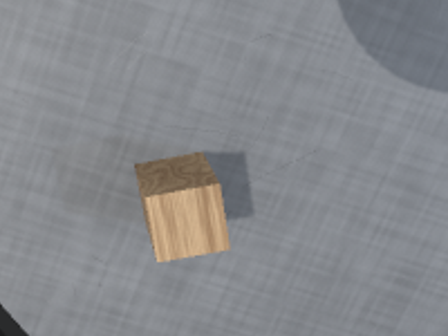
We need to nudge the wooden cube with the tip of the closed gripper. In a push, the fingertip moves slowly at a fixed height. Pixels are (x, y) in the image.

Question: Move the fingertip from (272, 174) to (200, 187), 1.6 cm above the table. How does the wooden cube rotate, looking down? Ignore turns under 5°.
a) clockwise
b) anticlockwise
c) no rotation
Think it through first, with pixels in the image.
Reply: In the image, it goes mostly left.
The center of mass is at (180, 205).
The push's line passes above the center of mass.
Pushing left, above the center of mass, turns it counterclockwise.
Answer: b
